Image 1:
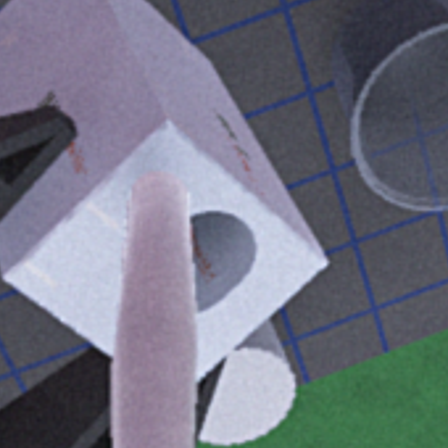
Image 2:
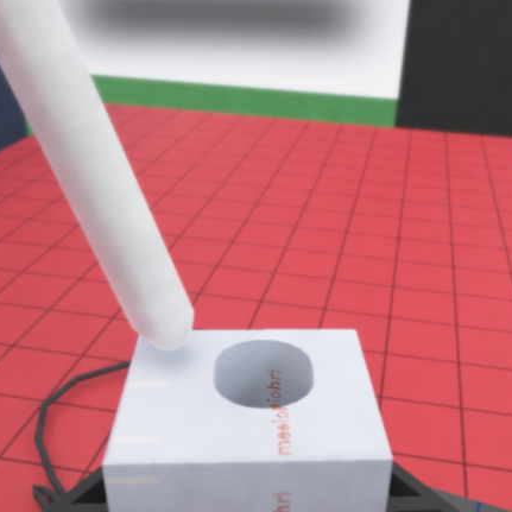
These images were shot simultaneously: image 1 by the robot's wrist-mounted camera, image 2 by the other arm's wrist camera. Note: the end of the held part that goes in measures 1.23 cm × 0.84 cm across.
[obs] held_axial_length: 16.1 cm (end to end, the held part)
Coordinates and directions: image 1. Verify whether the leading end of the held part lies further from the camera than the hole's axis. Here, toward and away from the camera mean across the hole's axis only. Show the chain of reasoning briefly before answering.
Image 1: leading end at (156, 205), hole at (197, 264)
Image 2: leading end at (172, 339), hole at (263, 371)
Let g be the gap along the axis, d the offset away from image 1's camera, and s the offset to the right in image 1
s ≈ -2.0 mm
In image 1 it looks -10.3 mm out along the axis: 0.57 g + 0.82 d + 0.01 s = -10.3
In image 2 it looks 4.9 mm out along the axis: 0.83 g - 0.2 d + 0.52 s = 4.9
Solving: g = 3.5 mm, d = -15.0 mm
Final answer: No
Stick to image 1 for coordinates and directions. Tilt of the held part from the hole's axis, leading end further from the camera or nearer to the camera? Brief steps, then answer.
If it were straight, the held part would be seen about 32° from end-on
It's seen about 15° from end-on
Its back end leans 32 - 15 = 17° nearer to the camera, so its leading end points further from the camera
Final answer: Further
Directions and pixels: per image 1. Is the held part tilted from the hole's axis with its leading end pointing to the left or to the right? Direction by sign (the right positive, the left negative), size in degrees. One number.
6
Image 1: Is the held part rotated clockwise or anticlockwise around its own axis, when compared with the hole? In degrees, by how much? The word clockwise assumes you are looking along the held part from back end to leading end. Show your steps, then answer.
Across its leading end, its midline runs from (139, 202) to (174, 207)
Matched to the hole, that would run from (144, 193) to (169, 217)
So it's rolled about 36° anticlockwise
Final answer: Anticlockwise, 36°
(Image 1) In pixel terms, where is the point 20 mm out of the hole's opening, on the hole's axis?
(231, 337)
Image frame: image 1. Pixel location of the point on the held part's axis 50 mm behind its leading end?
(155, 323)
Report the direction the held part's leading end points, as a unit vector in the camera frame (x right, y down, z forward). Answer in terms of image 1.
[-0.07, -0.32, 0.94]
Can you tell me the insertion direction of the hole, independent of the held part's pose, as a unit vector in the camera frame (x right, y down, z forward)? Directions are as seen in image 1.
[-0.27, -0.54, 0.80]
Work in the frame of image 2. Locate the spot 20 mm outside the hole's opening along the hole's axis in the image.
(264, 254)
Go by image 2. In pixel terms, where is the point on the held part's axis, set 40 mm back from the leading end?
(52, 85)
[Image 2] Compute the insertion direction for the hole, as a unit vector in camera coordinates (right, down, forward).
[-0.04, 0.86, 0.51]
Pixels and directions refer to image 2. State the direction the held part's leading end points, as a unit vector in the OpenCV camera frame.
[0.29, 0.82, 0.49]
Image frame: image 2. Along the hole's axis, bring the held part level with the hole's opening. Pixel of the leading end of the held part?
(173, 358)
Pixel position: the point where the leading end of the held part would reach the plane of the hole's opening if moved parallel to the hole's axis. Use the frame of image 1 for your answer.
(151, 193)
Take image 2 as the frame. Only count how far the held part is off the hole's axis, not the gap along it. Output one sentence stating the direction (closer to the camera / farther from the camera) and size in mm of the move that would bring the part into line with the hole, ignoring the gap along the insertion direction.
Move it 4.8 mm closer to the camera.
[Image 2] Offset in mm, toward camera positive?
-4.8 mm
